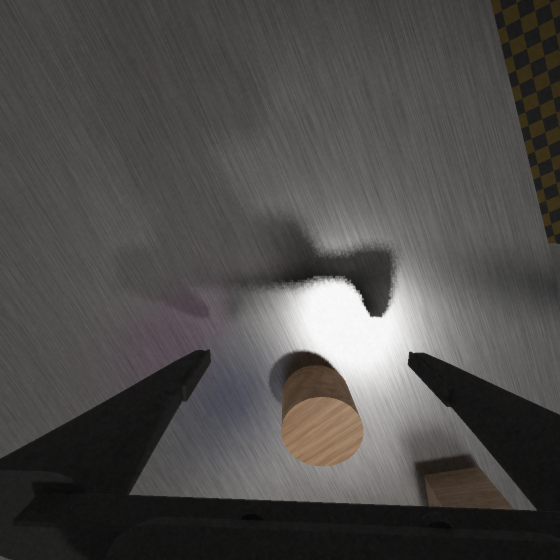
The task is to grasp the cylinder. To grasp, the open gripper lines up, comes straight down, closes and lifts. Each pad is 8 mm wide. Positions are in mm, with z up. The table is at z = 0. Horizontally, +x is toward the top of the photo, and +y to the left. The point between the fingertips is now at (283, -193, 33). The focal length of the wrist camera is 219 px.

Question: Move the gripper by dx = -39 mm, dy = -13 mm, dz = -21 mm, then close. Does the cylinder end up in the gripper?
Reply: Yes

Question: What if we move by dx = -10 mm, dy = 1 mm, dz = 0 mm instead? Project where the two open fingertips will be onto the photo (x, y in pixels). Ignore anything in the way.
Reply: (210, 371) and (404, 374)

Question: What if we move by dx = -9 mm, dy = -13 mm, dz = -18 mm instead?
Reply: (241, 354) and (413, 356)

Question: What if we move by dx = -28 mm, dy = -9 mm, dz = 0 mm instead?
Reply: (229, 401) and (419, 404)
